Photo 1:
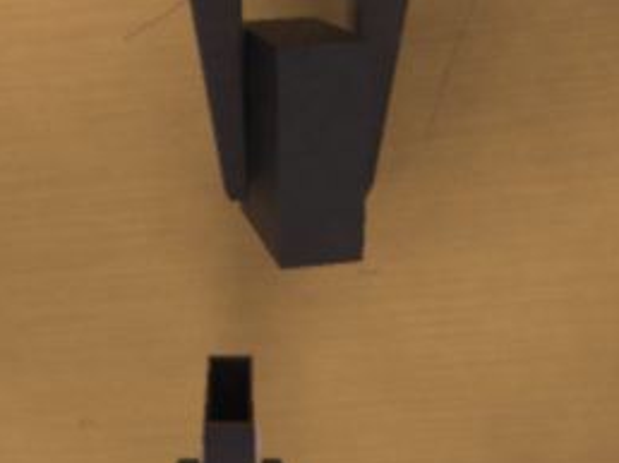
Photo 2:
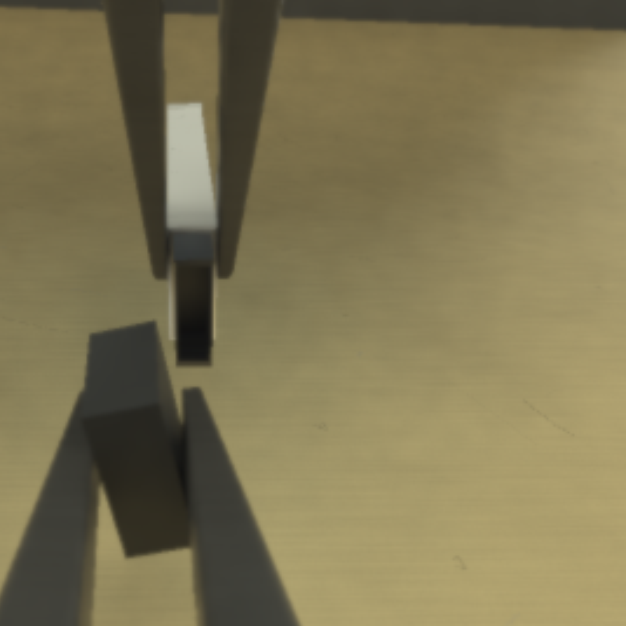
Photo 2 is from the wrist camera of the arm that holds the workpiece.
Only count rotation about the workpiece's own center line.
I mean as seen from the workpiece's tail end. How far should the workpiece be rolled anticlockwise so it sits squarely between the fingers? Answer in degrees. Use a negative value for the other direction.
-11

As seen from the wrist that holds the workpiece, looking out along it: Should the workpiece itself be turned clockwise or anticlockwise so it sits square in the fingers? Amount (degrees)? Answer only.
clockwise, 11 deg
